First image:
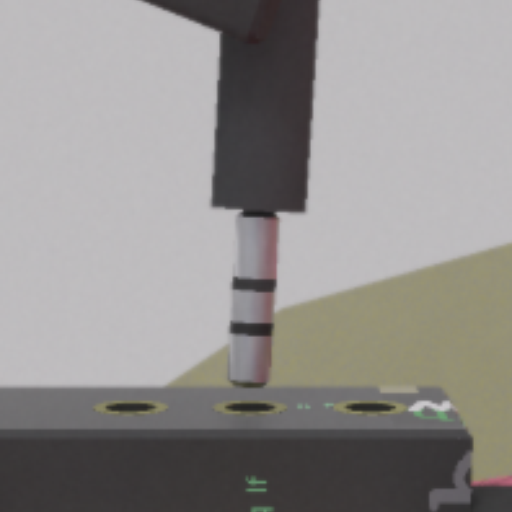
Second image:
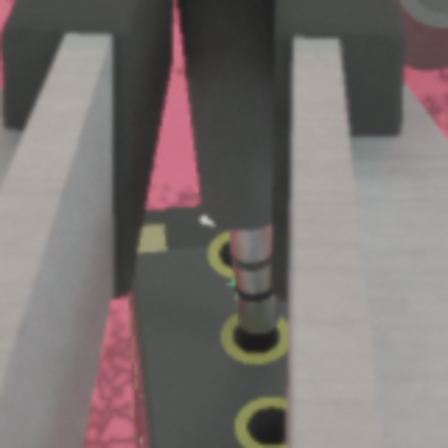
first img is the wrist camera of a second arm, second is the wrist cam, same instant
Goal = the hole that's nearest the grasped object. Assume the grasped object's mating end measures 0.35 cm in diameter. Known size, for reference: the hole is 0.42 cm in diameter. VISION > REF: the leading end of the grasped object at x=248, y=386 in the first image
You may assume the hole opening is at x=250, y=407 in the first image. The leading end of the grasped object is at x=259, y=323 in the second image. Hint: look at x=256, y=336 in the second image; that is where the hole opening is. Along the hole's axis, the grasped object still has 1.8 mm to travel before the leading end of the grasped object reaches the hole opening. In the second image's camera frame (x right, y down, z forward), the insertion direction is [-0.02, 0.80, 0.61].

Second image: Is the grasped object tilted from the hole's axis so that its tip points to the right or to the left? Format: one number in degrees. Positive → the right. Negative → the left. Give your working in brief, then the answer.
Tip at x=259, y=323
30 mm back along its center line: x=231, y=40
If it were straight, that would be at x=262, y=51
The difference has a component of 31.3 px to the left
At about 13.26 px/mm, that's 31.3 / 13.26 = 2.4 mm
Its tail end leans asin(2.4 / 30) = 5° that way, so its tip points to the right
Answer: 5
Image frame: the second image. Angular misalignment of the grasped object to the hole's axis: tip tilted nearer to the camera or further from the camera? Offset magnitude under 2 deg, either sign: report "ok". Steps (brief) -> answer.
If it were straight, the grasped object would be seen about 42° from end-on
It's seen about 45° from end-on
Its tail end leans 45 - 42 = 3° further from the camera, so its tip points nearer to the camera
Answer: Nearer
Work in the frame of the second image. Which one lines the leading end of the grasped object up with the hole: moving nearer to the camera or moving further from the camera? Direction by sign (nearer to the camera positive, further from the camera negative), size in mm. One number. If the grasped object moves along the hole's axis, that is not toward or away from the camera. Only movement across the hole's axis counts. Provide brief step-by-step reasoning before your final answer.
The second image: tip at x=259, y=323, hole at x=256, y=336
The first image: tip at x=248, y=386, hole at x=250, y=407
Let g be the gap along the axis, d the offset away from the second image's camera, and s the offset to the right in the second image
s ≈ 0.3 mm
In the second image it looks 1.1 mm out along the axis: 0.66 g + 0.75 d = 1.1
In the first image it looks 1.8 mm out along the axis: 0.98 g - 0.03 d - 0.19 s = 1.8
Solving: g = 1.9 mm, d = -0.2 mm
Answer: -0.2
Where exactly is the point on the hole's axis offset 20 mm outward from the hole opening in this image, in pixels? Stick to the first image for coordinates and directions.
x=250, y=156
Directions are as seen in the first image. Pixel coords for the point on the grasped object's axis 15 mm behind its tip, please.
x=259, y=197
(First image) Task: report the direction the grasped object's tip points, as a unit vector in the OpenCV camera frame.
[-0.06, 0.98, 0.18]
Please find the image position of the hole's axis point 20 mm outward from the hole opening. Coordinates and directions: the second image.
x=257, y=165
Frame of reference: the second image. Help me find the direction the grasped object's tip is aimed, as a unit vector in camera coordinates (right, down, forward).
[0.06, 0.82, 0.57]
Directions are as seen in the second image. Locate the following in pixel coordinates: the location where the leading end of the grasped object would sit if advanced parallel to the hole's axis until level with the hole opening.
x=259, y=337
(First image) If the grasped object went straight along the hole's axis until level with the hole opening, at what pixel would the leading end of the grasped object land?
x=248, y=408
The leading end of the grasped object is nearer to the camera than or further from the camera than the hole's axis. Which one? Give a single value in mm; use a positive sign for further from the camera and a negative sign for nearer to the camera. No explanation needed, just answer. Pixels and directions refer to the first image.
-0.2
